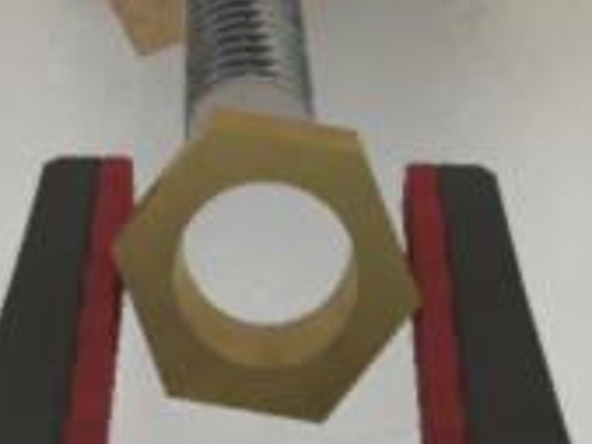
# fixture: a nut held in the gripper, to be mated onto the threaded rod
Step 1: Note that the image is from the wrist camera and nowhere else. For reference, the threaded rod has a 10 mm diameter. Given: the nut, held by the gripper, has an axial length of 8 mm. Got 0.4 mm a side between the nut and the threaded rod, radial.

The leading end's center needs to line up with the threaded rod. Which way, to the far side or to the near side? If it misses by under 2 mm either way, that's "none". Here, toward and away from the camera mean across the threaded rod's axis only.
none
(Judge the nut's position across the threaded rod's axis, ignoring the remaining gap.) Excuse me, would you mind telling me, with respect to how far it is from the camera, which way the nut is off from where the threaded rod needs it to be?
Too near the camera
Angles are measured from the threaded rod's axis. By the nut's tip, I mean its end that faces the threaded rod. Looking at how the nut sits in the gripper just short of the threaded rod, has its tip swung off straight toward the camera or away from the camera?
Its tip has swung 29° away from the camera.
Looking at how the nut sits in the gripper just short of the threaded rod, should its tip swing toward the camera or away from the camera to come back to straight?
Its tip should swing 29° toward the camera.
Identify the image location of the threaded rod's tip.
(250, 133)
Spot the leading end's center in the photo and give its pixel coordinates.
(266, 239)
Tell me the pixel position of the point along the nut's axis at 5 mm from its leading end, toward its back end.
(265, 259)
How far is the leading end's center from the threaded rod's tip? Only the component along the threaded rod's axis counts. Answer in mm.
12.2 mm
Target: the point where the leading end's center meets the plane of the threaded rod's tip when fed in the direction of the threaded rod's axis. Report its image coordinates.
(258, 123)
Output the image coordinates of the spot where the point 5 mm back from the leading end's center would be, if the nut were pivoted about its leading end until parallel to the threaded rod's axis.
(270, 296)
